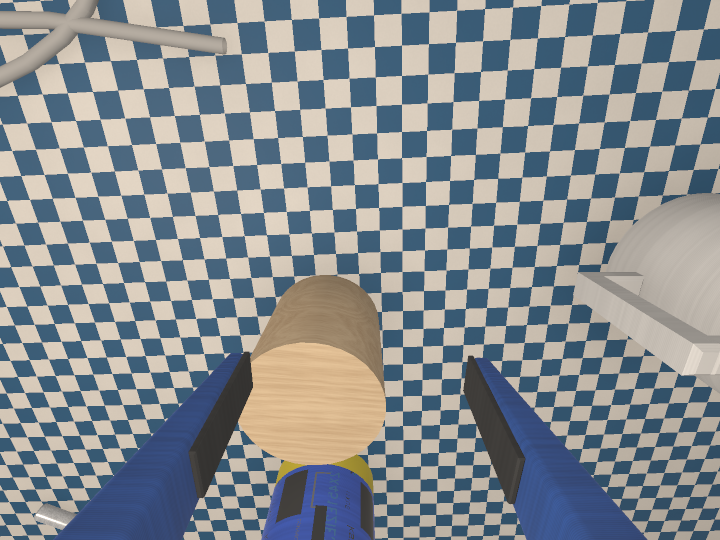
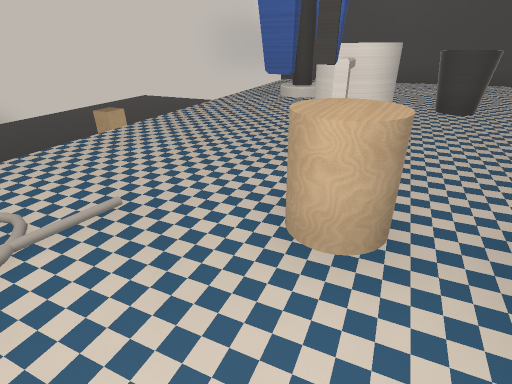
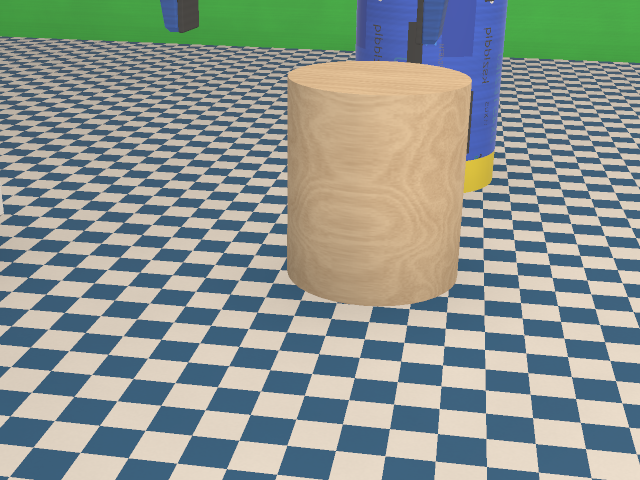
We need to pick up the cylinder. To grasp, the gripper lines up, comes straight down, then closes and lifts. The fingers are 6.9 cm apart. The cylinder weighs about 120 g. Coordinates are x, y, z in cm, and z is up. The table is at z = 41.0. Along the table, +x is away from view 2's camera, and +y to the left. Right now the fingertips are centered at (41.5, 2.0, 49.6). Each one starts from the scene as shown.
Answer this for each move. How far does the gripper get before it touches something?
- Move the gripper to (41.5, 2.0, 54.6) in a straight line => All the way
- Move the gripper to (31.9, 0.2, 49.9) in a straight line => All the way
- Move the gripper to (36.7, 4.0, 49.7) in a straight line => All the way
